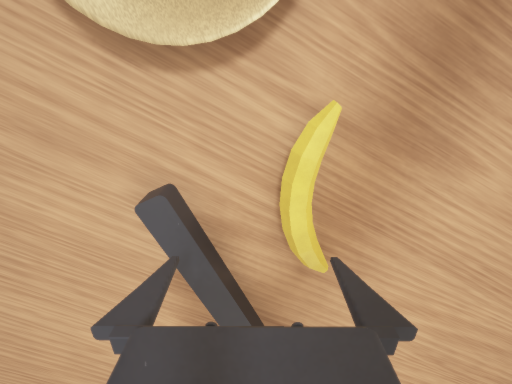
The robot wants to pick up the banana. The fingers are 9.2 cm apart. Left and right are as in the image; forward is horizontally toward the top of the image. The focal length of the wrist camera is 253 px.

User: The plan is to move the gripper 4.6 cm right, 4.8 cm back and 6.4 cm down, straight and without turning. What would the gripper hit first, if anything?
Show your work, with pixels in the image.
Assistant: Path of the gripper's tip: [254, 259] to [305, 255]
Height above the table: 7.2 cm to 0.7 cm
Nothing is in the way.
Answer: Nothing

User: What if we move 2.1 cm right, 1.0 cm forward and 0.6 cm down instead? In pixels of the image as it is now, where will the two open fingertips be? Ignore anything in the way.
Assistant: [213, 239] and [363, 240]

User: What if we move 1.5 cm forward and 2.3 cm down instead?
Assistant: [186, 218] and [323, 219]
